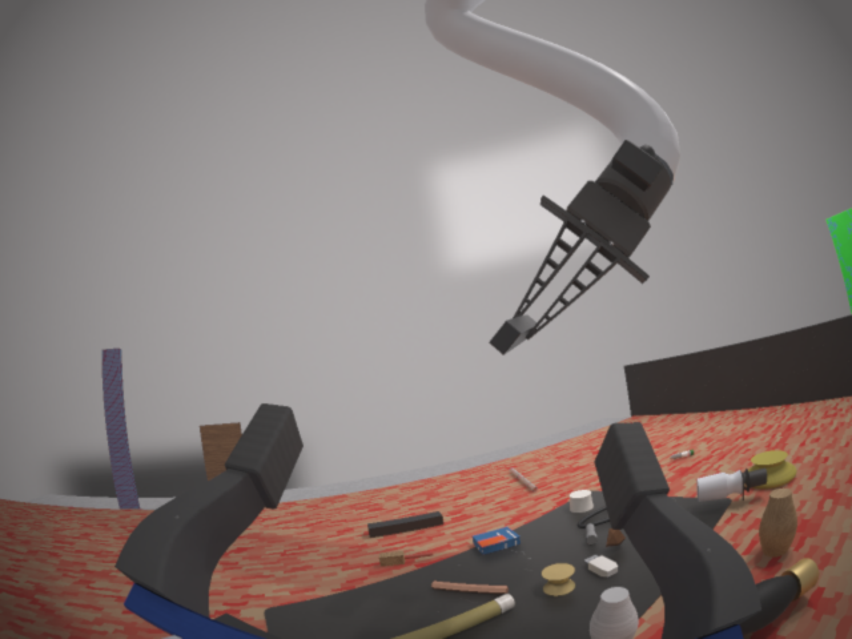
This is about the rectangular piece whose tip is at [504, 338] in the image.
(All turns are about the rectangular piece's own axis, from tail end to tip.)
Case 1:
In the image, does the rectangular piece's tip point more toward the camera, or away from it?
Toward
